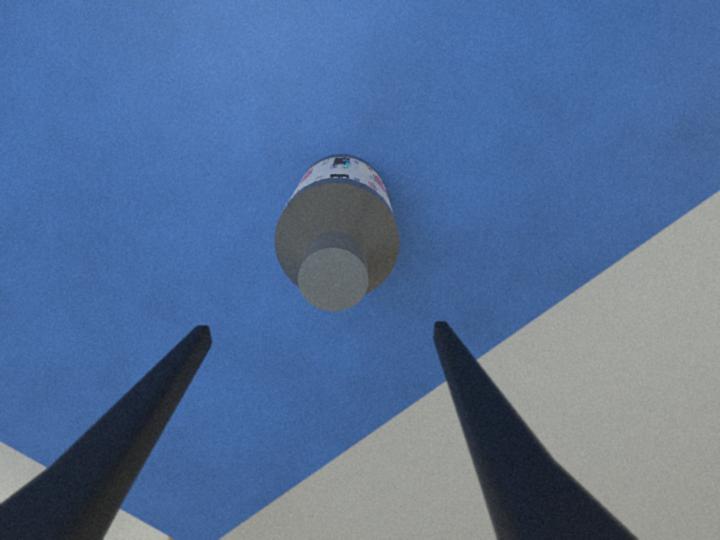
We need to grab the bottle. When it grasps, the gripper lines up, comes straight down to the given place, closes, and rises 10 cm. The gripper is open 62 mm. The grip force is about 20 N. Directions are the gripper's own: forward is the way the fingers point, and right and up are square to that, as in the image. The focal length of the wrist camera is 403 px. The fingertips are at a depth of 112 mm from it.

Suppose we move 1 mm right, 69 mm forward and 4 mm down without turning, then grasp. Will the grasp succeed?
Yes
